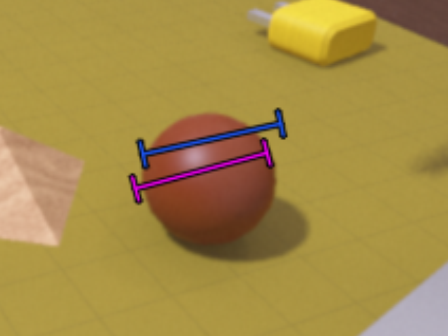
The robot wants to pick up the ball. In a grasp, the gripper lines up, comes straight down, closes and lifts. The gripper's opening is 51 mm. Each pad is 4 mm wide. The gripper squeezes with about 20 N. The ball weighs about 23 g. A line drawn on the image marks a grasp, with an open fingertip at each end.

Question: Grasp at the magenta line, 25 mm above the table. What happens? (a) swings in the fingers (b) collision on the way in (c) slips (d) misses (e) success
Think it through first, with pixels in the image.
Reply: Open fingertips: (135, 188) and (267, 152)
Way in: clear.
The fingers overlap it by 17 mm from their tips.
Width at the pads: 39 mm
Once gripped, the pads press on it about 10° from head-on.
Weight: about 23 g
Center of mass: (208, 178), 0 mm horizontally from the middle of where it's gripped
The pads can hold that.
Answer: e
